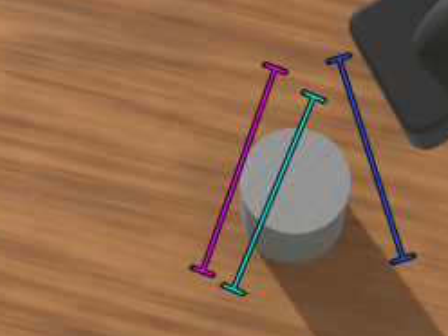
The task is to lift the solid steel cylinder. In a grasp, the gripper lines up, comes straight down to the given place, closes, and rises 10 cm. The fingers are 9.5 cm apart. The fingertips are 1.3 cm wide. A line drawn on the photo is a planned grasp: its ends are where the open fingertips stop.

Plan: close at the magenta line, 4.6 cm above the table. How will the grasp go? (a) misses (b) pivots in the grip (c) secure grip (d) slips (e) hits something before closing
d
